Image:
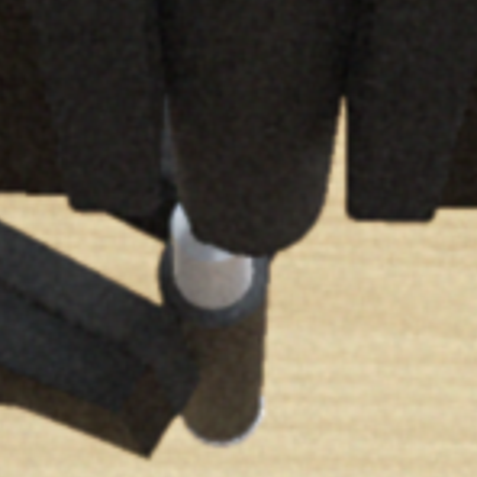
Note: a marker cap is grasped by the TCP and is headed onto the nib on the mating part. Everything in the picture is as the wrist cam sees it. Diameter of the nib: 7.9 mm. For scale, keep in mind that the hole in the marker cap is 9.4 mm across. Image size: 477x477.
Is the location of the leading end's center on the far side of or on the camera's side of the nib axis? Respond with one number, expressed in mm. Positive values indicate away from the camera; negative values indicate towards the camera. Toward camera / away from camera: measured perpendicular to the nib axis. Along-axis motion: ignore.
-1.5
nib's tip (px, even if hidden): [208, 189]
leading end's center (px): [252, 186]
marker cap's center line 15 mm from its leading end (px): [255, 106]
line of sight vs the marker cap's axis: 22°
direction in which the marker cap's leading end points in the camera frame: [0.00, 0.15, 0.99]
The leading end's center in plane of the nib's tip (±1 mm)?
no
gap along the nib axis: 4.2 mm
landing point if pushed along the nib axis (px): [252, 205]
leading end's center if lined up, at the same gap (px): [207, 169]
